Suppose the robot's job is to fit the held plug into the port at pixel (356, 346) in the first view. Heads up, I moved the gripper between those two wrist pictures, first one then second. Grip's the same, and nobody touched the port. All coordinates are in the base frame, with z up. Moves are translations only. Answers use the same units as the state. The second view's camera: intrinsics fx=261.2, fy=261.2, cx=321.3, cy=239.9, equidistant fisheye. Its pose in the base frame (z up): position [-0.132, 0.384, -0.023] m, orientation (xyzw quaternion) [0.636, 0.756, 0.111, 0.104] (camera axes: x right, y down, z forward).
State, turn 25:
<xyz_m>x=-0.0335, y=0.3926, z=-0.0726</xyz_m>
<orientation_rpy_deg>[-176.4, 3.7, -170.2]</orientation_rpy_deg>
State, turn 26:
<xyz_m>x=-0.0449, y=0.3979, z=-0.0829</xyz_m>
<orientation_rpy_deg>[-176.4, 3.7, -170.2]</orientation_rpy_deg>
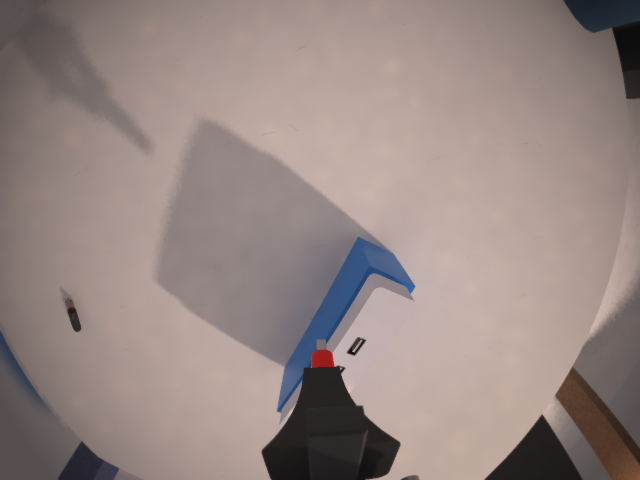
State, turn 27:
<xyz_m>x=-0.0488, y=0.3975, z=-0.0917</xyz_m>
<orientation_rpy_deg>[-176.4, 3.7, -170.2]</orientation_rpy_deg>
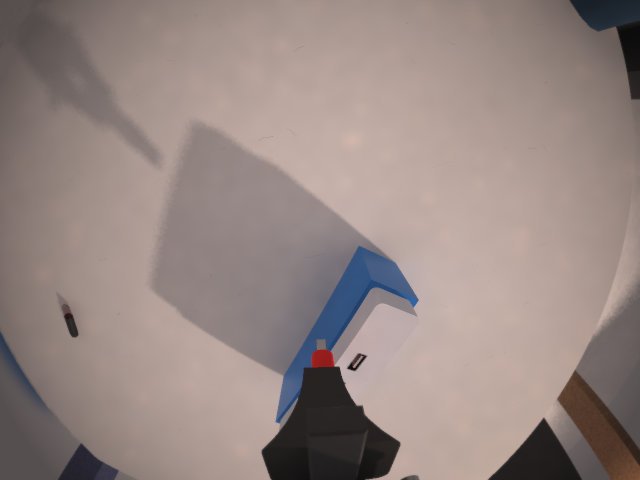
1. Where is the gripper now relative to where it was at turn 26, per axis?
x=-0.0039, y=-0.0004, z=-0.0088
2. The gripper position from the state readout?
x=-0.0488, y=0.3975, z=-0.0917
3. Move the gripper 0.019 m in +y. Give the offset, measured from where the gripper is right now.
x=0.0000, y=0.0190, z=0.0000
